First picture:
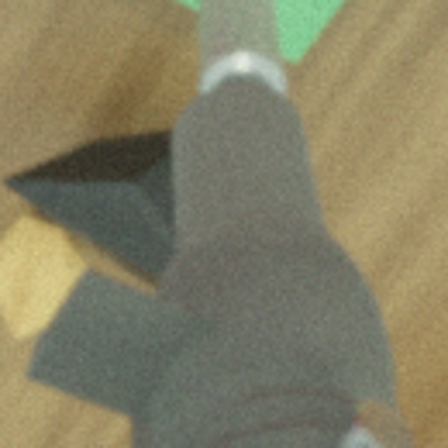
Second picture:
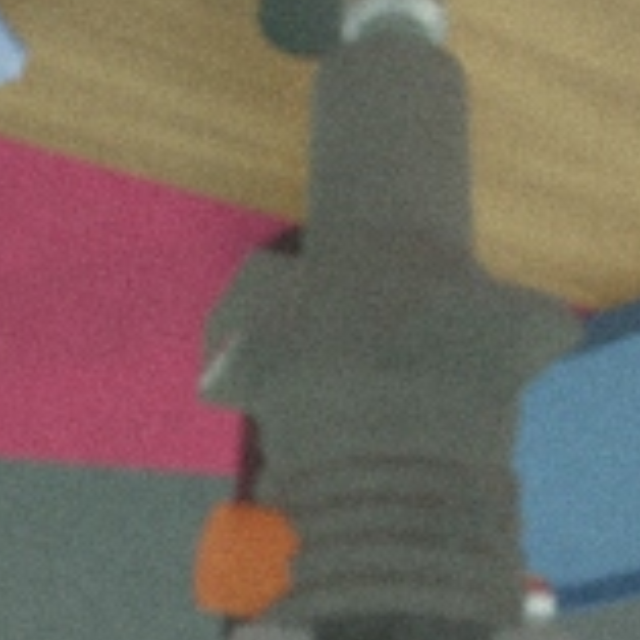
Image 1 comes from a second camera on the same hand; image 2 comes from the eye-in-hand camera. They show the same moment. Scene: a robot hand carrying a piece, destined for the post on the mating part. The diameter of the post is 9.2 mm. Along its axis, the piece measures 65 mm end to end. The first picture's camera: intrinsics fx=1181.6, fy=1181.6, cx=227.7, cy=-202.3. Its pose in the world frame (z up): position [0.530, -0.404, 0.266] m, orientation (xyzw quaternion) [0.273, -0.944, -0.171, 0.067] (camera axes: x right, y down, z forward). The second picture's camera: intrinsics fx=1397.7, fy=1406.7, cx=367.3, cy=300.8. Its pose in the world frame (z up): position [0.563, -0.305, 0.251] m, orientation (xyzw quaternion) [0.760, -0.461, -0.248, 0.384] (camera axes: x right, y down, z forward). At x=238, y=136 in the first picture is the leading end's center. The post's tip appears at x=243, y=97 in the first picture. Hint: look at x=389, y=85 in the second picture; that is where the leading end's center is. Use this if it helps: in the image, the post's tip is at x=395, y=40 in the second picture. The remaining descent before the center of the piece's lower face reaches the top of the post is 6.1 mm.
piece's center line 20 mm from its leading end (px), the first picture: x=257, y=281
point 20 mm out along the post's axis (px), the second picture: x=392, y=220
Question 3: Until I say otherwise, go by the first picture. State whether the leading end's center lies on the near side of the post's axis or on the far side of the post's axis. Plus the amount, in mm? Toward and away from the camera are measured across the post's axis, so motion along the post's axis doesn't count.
0 mm
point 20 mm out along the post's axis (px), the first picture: x=253, y=230
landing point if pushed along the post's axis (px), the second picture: x=390, y=34
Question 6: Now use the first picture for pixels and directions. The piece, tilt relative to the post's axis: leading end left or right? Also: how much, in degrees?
2° left
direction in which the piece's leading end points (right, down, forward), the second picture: [0.01, -0.83, 0.55]
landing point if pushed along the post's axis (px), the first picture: x=236, y=100
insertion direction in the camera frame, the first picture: [-0.03, -0.36, 0.93]
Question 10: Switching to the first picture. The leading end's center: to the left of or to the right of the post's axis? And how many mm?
1 mm left
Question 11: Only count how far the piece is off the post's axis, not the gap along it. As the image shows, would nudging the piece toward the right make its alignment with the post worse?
No
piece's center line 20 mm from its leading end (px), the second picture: x=389, y=283
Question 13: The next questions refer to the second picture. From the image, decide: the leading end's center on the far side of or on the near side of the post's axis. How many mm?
1 mm to the near side
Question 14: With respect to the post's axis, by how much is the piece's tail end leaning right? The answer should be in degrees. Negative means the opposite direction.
1
